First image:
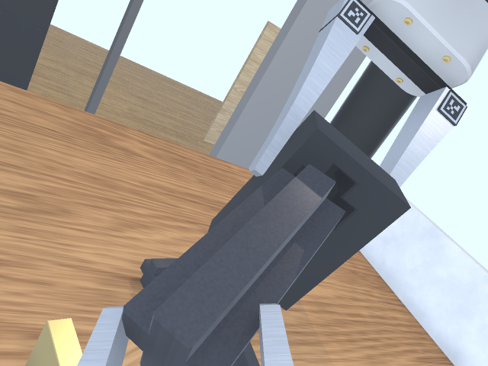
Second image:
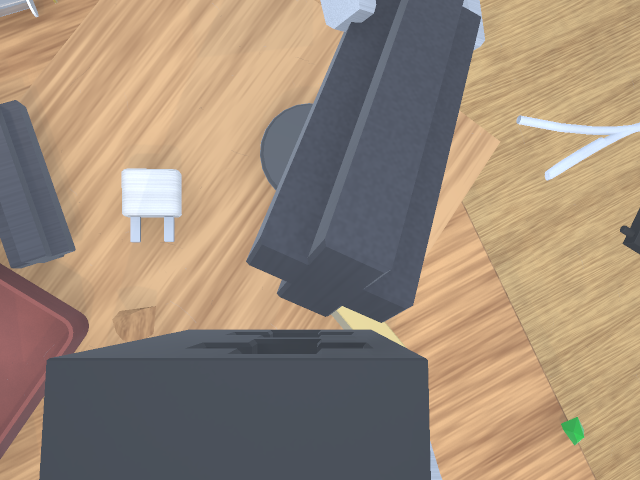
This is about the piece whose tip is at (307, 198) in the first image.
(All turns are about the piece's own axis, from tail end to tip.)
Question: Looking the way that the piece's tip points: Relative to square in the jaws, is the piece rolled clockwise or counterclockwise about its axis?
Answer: Clockwise
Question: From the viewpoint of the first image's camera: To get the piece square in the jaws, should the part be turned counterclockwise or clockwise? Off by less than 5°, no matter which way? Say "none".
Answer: Counterclockwise
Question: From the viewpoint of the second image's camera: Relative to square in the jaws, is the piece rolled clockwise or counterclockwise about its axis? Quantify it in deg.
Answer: Counterclockwise, 19.5°
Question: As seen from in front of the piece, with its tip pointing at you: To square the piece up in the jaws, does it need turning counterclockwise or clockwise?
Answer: Clockwise
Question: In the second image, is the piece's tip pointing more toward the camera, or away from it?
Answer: Toward
